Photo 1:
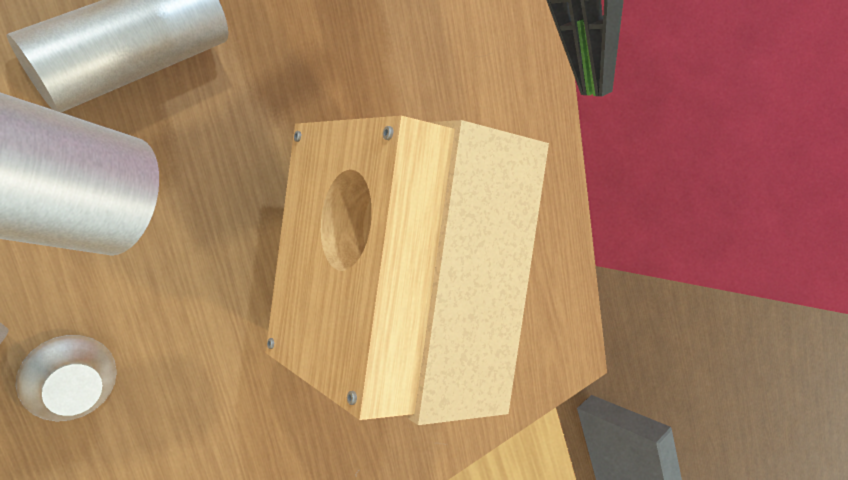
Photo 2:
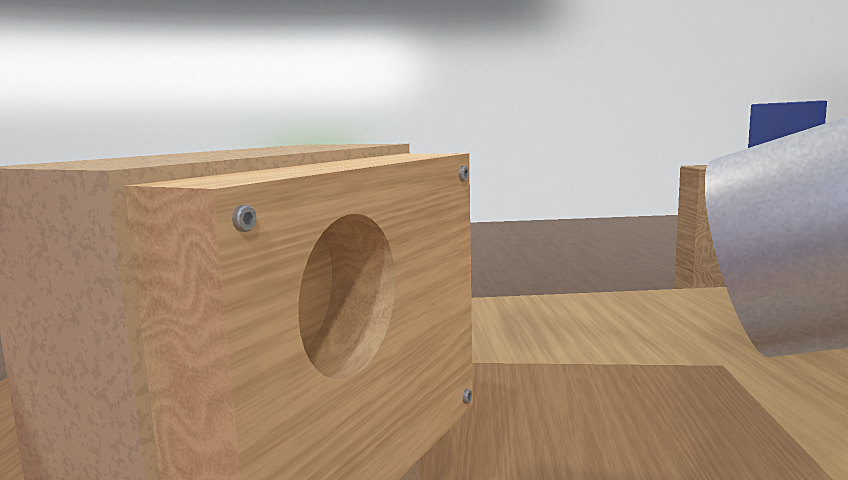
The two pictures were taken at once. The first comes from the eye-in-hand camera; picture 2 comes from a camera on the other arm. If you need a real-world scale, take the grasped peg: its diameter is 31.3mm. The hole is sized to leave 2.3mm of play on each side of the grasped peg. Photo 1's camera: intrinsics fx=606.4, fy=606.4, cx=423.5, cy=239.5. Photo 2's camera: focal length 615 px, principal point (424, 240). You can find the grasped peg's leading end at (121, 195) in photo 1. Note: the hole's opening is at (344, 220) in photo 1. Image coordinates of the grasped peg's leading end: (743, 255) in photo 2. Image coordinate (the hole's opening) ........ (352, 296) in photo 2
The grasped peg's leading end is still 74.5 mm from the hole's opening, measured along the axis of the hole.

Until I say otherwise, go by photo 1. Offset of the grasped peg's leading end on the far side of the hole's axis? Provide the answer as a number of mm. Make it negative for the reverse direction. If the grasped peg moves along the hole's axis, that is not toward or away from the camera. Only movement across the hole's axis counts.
-14.9
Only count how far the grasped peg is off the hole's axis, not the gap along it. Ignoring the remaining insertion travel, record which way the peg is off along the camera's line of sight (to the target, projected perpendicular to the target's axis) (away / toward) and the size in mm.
Toward, 14.9 mm
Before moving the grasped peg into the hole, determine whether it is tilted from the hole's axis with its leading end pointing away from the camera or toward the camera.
away
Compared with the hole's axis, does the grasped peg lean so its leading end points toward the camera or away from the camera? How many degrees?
away, 20 degrees
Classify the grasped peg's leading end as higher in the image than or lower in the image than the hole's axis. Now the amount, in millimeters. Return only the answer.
lower, 0.6 mm
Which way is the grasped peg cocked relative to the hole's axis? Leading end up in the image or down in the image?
down
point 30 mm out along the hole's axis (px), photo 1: (263, 210)
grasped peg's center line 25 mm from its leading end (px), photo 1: (16, 170)
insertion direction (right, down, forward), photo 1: [0.80, 0.08, 0.60]
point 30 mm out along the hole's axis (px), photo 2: (479, 313)
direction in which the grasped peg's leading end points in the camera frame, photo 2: [-0.75, 0.25, 0.62]
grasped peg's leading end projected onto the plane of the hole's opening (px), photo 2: (348, 228)
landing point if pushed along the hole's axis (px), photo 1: (366, 224)
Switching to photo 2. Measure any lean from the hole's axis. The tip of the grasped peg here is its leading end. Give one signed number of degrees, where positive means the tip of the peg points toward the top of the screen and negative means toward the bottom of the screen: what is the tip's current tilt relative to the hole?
-17
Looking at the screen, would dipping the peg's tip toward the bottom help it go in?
No
